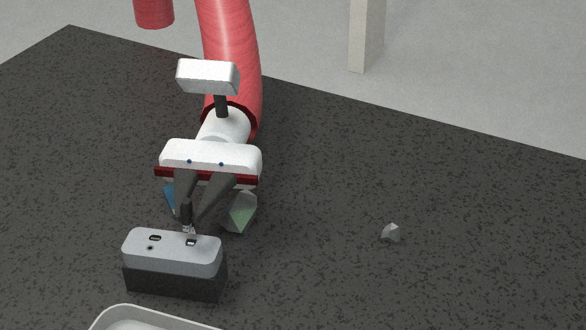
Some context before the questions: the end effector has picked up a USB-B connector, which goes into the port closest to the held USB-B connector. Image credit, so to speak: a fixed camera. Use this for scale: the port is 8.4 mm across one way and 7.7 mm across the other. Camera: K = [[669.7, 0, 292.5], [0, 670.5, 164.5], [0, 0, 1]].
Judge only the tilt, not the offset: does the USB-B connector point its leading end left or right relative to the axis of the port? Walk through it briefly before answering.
Leading end at (186, 229)
30 mm back along its center line: (186, 208)
If it were straight, that would be at (183, 206)
The difference has a component of 2.8 px right
At about 1.07 px/mm, that's 2.8 / 1.07 = 2.6 mm
Its top leans asin(2.6 / 30) = 5° that way, so its leading end points left
=> left
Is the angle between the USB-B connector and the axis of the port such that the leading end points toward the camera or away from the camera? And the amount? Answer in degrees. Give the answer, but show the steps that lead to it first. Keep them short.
If it were straight, the USB-B connector would be seen about 47° from end-on
It's seen about 41° from end-on
Its top leans 47 - 41 = 6° toward the camera, so its leading end points away from the camera
=> 6° away
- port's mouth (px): (190, 242)
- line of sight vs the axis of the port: 46°
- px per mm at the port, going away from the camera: 0.7
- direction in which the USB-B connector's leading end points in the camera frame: [-0.09, 0.73, 0.68]
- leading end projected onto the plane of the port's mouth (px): (189, 244)
